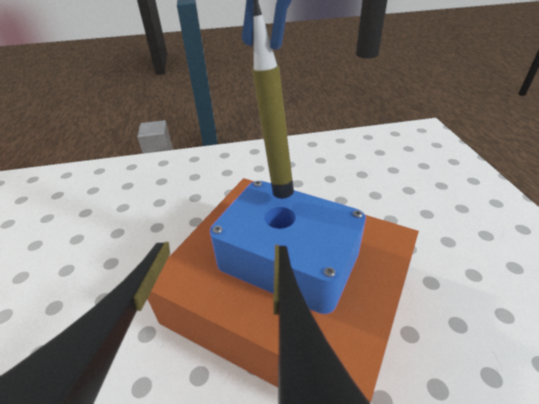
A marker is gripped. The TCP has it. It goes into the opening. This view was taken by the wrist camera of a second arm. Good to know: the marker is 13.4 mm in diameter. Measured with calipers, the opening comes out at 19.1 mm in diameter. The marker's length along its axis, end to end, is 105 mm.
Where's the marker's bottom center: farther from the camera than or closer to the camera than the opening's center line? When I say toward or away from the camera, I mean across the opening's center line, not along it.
Farther
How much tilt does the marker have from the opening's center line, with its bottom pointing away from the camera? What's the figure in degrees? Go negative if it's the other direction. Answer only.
-7
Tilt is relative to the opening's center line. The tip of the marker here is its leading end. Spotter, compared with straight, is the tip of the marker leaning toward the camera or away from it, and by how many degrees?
Toward the camera, 7°
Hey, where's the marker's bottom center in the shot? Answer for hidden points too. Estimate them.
(283, 193)
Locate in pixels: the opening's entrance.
(279, 217)
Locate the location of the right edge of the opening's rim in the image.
(295, 217)
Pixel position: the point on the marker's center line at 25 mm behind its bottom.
(278, 157)
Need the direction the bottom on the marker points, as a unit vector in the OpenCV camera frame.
[0.14, 0.82, 0.56]
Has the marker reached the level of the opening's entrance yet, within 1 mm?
No
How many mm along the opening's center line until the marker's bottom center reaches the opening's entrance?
8.8 mm
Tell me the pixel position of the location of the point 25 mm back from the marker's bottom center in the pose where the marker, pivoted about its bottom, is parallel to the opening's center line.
(283, 159)
